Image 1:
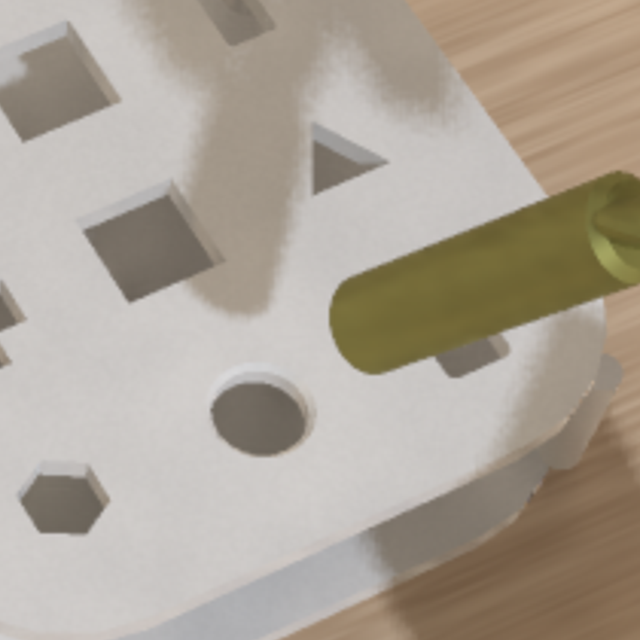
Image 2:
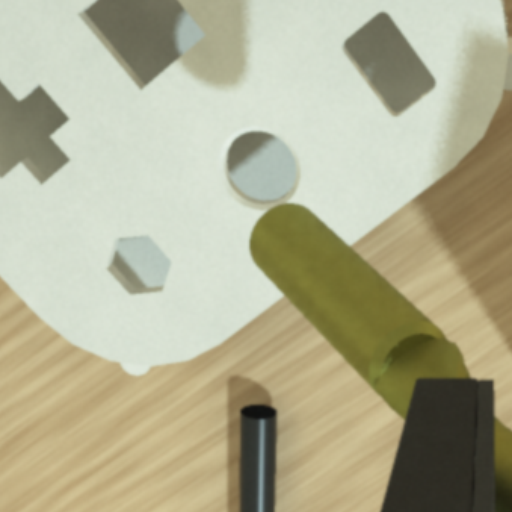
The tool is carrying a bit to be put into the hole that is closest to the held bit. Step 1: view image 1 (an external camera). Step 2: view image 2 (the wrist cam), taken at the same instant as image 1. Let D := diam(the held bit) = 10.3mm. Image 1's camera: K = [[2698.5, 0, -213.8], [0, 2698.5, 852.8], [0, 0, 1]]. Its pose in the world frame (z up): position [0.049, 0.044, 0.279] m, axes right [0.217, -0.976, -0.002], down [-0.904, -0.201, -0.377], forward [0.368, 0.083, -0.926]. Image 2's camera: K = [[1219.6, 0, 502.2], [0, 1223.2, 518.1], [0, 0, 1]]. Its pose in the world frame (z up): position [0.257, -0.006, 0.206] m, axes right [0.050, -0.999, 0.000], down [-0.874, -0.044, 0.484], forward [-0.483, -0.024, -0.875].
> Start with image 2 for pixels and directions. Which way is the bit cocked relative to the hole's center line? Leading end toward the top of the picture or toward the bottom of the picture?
Up
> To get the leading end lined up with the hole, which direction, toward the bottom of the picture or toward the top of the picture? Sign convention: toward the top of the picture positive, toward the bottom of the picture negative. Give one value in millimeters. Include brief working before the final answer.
Leading end at (282, 237), hole at (259, 169)
Gap along the axis ≈ 23.2 mm
Pushed straight in, it lands at (307, 193)
Its miss has a component of 24.1 px toward the bottom of the picture
Scale that way ≈ 6.84 px/mm
Offset = 24.1 / 6.84 = 3.5 mm
So: +3.5
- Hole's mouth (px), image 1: (260, 409)
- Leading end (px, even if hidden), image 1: (361, 327)
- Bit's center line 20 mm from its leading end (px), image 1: (504, 274)
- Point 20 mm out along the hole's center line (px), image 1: (292, 306)
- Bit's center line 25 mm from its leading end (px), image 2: (367, 321)
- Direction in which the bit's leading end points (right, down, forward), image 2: [-0.52, -0.55, 0.65]
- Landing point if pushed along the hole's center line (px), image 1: (319, 446)
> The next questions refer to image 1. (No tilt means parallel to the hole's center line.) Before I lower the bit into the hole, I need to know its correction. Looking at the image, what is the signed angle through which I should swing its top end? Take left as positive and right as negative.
33°
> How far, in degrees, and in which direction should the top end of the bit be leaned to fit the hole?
33° to the left
